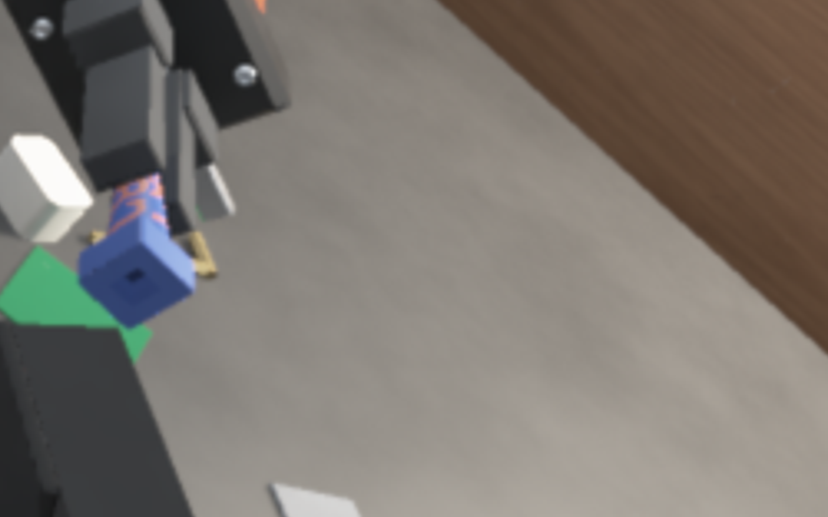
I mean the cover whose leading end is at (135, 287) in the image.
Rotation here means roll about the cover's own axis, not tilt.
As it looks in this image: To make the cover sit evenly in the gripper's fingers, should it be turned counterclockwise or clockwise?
Clockwise
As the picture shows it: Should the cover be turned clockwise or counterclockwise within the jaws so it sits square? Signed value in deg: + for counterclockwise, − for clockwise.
-17.0
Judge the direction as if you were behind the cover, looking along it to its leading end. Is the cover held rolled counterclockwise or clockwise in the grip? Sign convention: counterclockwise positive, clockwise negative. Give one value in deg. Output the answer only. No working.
-17.0
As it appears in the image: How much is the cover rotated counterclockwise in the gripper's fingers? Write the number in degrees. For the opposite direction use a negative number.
17.0
